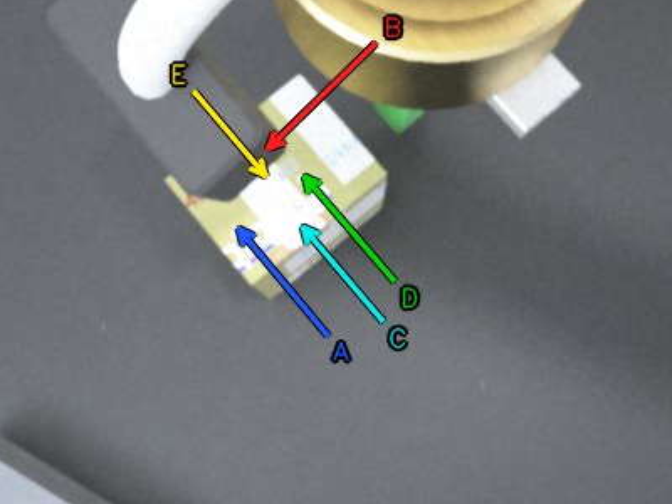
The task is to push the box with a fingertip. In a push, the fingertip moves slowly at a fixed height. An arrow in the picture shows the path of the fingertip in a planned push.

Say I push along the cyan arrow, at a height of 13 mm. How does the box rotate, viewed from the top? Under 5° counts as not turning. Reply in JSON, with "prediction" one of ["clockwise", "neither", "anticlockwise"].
{"prediction": "neither"}
